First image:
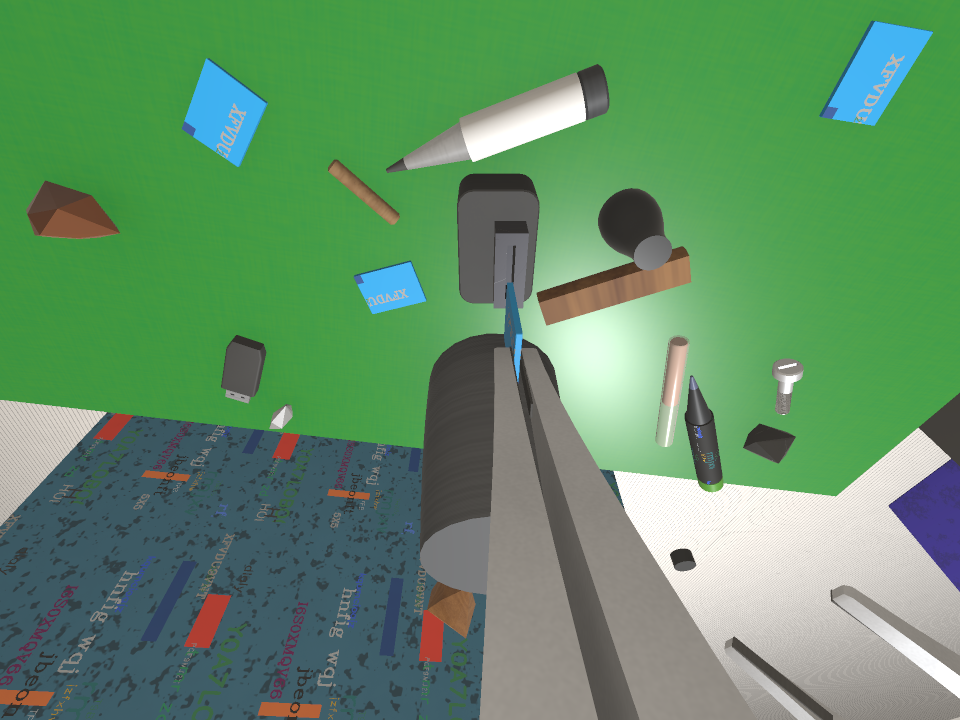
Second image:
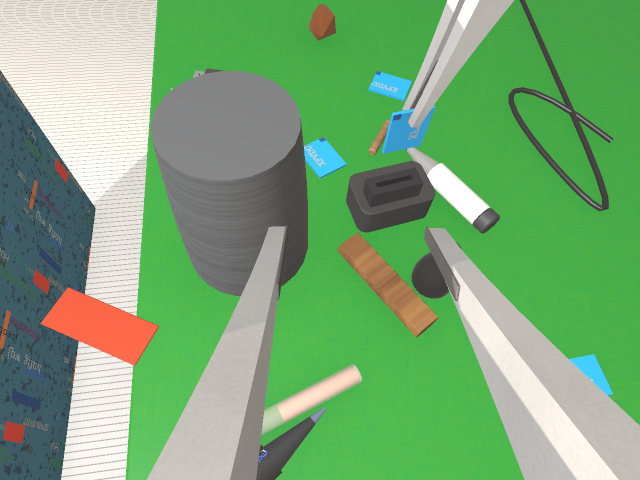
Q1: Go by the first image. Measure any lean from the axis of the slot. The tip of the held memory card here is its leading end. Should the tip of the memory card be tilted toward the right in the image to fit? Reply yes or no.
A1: yes

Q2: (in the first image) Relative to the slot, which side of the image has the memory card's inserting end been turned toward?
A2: Left

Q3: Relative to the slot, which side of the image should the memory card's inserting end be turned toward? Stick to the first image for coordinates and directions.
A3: Right

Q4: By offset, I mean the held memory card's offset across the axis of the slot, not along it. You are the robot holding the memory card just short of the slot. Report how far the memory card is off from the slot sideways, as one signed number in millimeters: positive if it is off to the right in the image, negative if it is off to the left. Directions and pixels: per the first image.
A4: -2 mm
